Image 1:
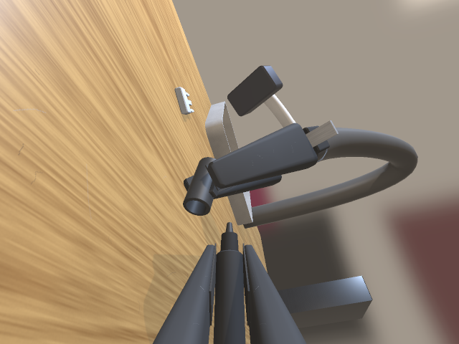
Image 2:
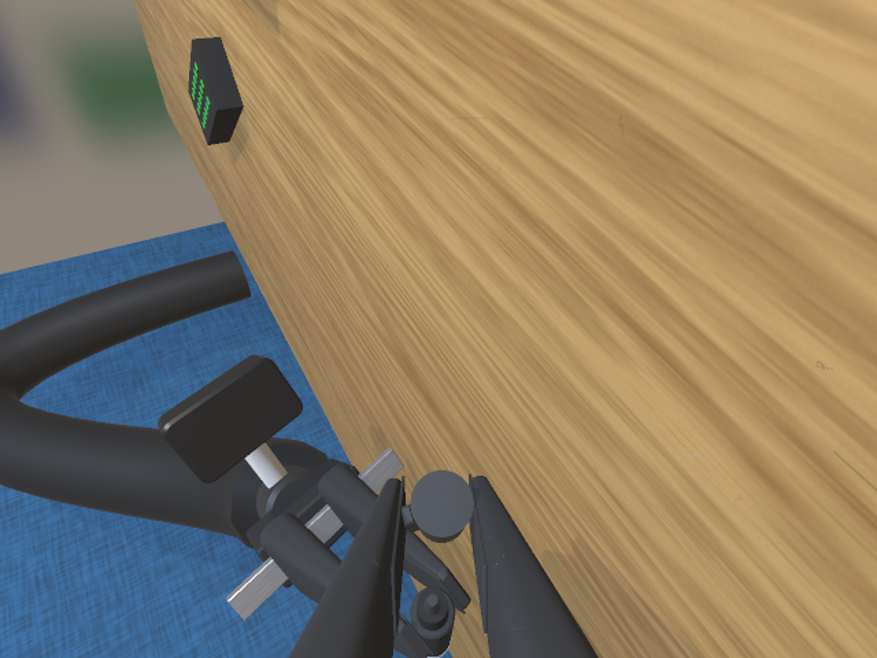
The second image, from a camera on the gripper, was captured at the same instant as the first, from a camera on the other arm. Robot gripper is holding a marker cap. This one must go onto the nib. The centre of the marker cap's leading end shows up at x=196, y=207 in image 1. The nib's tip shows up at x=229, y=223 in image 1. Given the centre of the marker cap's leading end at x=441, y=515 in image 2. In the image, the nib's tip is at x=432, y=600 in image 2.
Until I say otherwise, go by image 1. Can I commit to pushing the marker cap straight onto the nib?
Not yet. Swing the marker cap's back end 10° left and 8° closer to the camera, pivoting on its leading end. Move the marker cap 17.8 mm right and 11.4 mm farther from the camera. Then push it straight on.
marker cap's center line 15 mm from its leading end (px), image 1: x=203, y=186
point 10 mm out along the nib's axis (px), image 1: x=229, y=207
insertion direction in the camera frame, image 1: [0.00, 0.79, -0.61]
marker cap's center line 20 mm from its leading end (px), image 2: x=441, y=508
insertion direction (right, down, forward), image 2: [-0.01, 0.63, 0.77]
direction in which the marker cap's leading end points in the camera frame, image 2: [0.00, 0.44, 0.90]
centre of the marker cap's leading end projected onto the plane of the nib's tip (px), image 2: x=441, y=518
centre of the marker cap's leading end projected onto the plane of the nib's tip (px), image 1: x=195, y=212
